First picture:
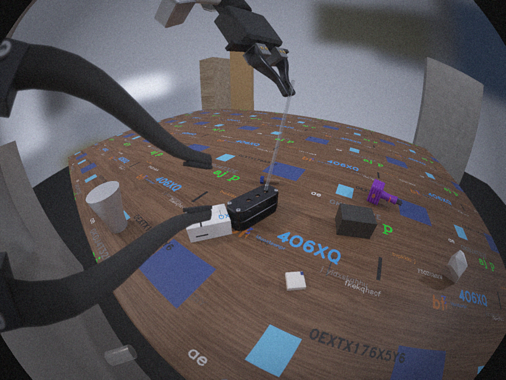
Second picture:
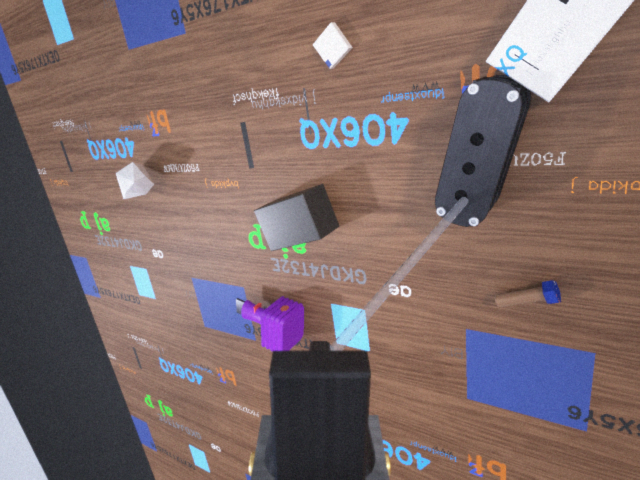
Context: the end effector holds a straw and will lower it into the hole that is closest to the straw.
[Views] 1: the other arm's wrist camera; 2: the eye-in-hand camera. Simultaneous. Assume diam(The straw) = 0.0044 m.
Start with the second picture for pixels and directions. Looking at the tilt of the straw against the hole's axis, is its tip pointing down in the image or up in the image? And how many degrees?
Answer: 11° up
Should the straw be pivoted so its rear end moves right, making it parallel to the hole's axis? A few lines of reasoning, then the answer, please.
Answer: Tip at x=464, y=200
50 mm back along its center line: x=422, y=248
If it were straight, that would be at x=435, y=233
The difference has a component of 11.4 px left
At about 2.19 px/mm, that's 11.4 / 2.19 = 5.2 mm
Its rear end leans asin(5.2 / 50) = 6° that way, so its tip points right
So: yes
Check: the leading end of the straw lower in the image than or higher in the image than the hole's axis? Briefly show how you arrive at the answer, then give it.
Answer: Tip at x=464, y=200, hole at x=461, y=195
Gap along the axis ≈ 0.6 mm
Pushed straight in, it lands at x=464, y=200
Its miss has a component of 3.7 px down in the image
Scale that way ≈ 1.77 px/mm
Offset = 3.7 / 1.77 = 2.1 mm
So: lower
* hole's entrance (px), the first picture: x=266, y=191
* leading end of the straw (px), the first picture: x=265, y=189
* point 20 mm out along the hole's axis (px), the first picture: x=266, y=178
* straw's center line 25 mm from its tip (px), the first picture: x=270, y=173
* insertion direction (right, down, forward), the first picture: [0.00, 0.84, 0.54]
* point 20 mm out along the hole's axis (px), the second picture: x=450, y=207
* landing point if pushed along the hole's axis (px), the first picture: x=265, y=190
